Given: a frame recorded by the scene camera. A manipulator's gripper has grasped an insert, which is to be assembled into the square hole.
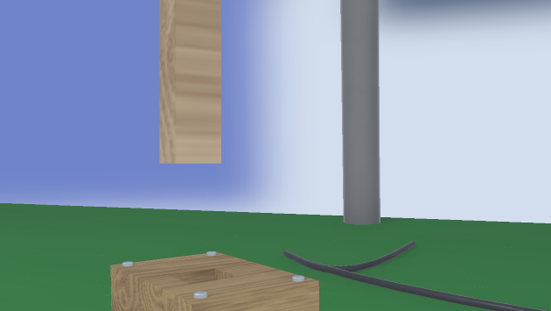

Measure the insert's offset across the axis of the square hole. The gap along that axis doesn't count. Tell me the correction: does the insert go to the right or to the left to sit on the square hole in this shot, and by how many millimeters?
To the right, 4 millimeters

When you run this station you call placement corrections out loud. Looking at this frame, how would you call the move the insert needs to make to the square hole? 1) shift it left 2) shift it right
2

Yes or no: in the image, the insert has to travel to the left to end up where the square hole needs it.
No
